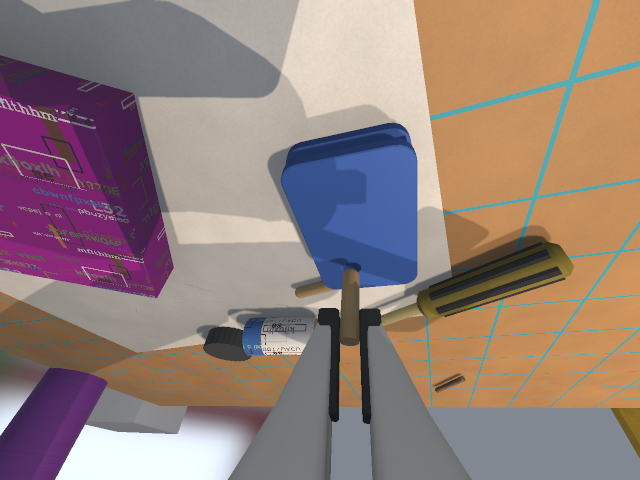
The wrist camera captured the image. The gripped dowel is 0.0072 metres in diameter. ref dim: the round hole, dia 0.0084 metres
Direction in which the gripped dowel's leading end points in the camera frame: [0.10, -0.73, 0.68]
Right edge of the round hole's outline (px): [360, 268]
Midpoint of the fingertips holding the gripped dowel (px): [349, 315]

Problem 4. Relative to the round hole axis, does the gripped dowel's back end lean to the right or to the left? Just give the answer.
Left

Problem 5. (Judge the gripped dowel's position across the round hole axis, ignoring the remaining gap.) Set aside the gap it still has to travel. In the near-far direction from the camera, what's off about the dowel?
It's too near the camera.

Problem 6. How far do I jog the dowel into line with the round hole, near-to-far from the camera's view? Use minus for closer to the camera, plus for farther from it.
+7 mm
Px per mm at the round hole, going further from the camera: 1.3
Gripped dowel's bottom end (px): [351, 270]
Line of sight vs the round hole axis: 53°
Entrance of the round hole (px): [351, 268]
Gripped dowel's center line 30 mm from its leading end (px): [349, 337]
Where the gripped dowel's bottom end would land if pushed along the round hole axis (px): [350, 259]
